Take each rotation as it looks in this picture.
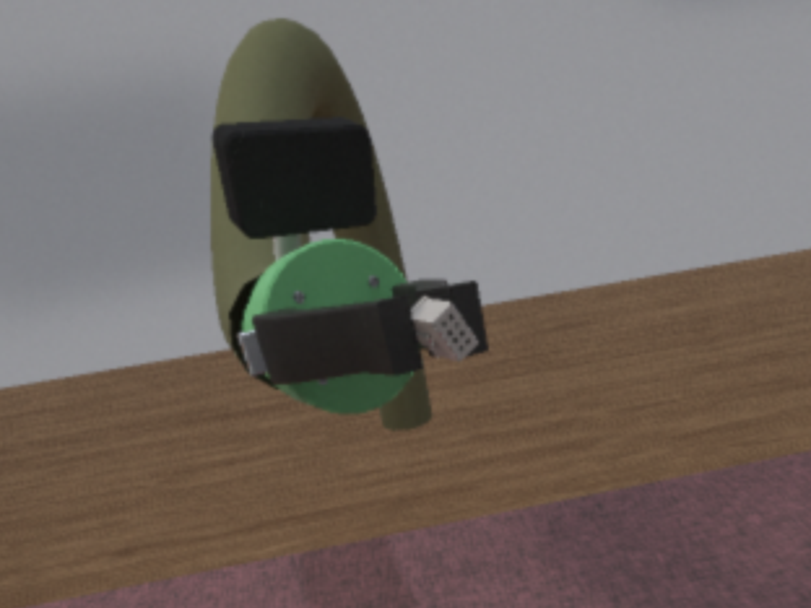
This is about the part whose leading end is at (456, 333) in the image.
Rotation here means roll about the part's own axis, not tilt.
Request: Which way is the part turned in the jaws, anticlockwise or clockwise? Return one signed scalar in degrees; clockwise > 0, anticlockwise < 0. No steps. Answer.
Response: -29.3

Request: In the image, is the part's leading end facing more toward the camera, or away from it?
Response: toward

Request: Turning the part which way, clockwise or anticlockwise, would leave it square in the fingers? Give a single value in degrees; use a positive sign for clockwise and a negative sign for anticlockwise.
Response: 29.3
